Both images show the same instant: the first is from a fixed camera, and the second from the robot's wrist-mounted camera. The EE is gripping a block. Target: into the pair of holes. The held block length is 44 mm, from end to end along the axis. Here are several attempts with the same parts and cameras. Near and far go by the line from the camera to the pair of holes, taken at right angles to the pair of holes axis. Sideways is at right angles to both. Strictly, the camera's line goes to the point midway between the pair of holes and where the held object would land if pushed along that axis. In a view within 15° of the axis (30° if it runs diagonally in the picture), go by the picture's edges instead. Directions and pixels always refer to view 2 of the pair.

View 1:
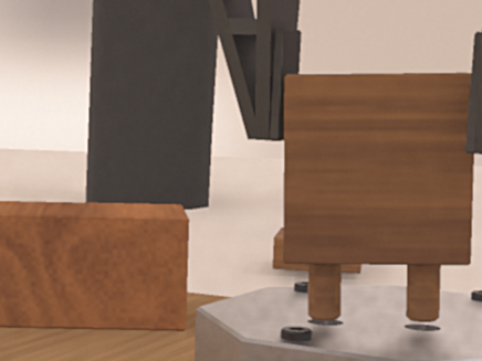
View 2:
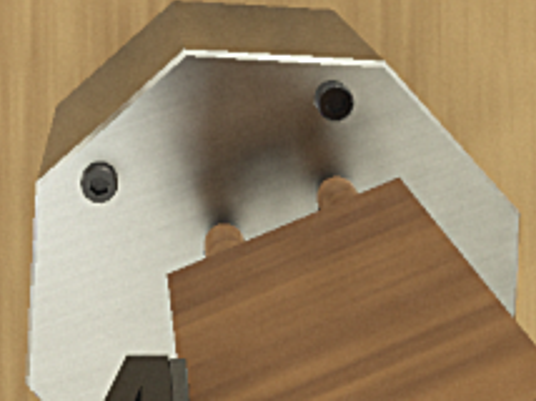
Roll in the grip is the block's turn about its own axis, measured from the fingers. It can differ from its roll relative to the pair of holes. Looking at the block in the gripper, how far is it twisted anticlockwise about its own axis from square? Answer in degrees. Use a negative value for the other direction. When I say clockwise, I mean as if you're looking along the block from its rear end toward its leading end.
+22
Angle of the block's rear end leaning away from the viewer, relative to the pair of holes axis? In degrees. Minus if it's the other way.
-1
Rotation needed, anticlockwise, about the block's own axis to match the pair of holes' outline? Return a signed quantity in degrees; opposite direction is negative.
-2
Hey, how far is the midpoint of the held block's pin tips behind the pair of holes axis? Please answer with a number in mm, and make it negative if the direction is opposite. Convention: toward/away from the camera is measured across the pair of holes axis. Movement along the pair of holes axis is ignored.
-3.2
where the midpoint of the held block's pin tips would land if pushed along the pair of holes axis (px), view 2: (277, 212)

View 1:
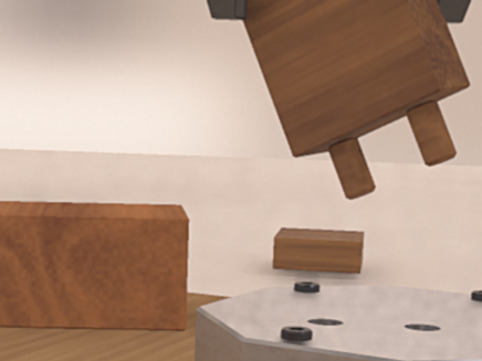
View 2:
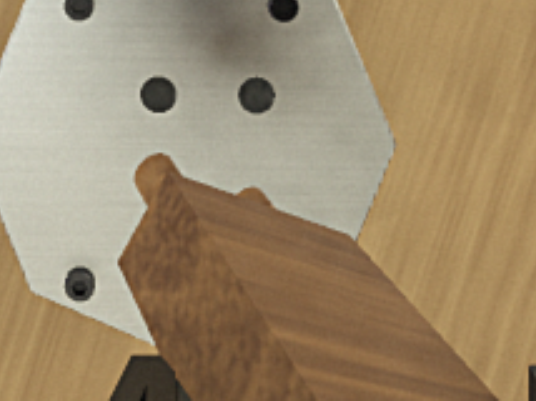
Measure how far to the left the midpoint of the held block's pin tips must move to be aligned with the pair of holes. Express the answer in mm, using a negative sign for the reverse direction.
-3.8
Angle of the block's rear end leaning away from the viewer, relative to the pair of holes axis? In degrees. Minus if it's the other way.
+14
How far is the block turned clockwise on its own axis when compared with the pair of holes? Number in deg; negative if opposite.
+31
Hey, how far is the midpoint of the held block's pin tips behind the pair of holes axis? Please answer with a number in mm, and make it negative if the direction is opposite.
+1.0
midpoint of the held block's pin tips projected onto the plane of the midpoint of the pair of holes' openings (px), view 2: (187, 104)

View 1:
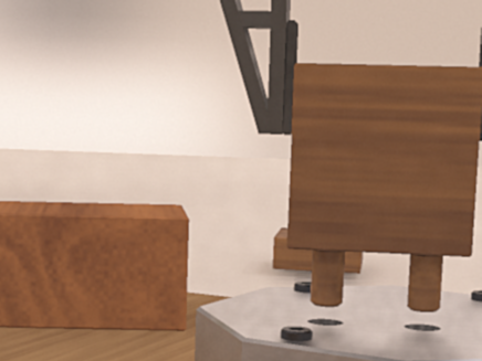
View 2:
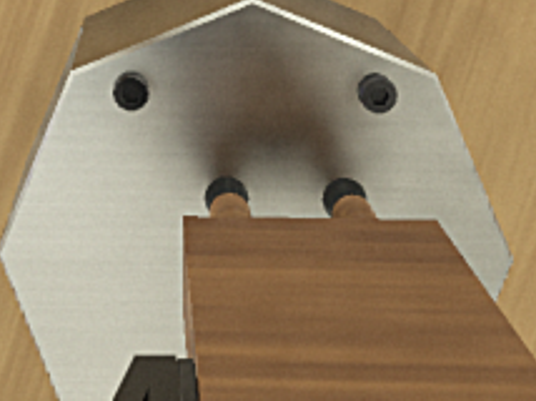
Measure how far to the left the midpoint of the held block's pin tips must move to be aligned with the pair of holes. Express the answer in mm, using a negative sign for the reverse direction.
0.0
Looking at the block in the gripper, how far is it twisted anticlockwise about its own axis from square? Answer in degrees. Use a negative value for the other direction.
0
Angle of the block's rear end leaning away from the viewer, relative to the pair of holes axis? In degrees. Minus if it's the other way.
0
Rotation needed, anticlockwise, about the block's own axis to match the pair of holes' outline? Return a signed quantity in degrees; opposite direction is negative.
0
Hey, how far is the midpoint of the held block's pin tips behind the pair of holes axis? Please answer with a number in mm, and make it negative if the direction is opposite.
0.0
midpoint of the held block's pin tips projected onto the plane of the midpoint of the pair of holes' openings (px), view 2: (285, 199)

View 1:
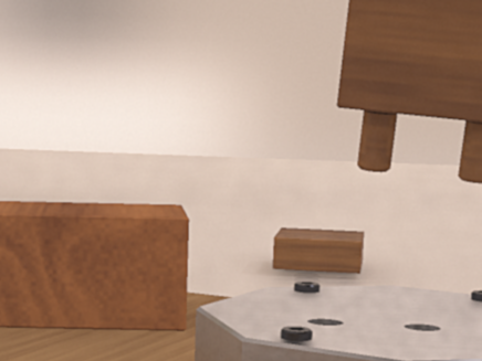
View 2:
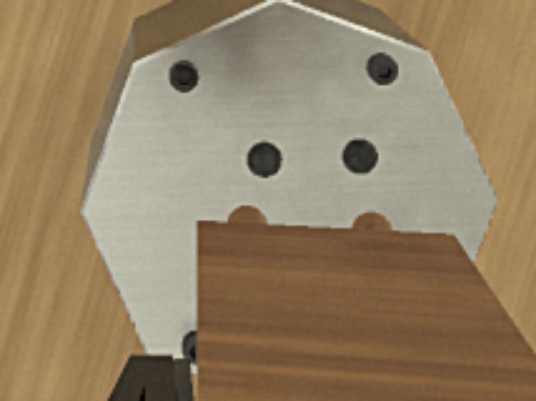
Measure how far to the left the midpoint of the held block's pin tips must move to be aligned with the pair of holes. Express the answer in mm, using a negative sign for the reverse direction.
-5.0
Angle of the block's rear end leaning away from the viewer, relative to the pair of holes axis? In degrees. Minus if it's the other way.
-5
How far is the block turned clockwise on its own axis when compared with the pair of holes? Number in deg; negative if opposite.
+3
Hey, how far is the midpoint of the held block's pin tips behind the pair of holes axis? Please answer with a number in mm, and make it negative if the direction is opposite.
-6.8
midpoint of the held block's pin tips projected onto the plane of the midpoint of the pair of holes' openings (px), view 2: (271, 134)
